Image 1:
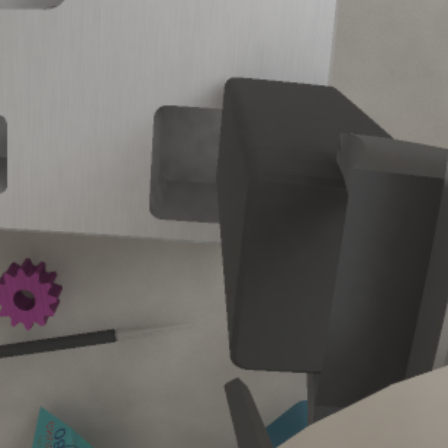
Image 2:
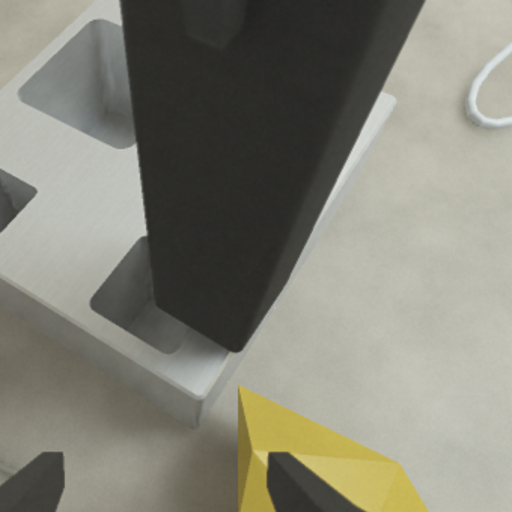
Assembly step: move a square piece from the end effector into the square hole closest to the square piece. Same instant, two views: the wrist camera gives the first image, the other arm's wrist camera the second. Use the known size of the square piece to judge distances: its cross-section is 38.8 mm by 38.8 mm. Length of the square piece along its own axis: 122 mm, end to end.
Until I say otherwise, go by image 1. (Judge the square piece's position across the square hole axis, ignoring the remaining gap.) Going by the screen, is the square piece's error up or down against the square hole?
The error is up on the screen.
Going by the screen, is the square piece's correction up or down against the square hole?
The correction is down on the screen.
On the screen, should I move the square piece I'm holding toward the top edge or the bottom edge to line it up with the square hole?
bottom
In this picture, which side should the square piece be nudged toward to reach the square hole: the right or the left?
It should be nudged toward the left.
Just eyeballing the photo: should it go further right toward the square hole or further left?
It should go further left.
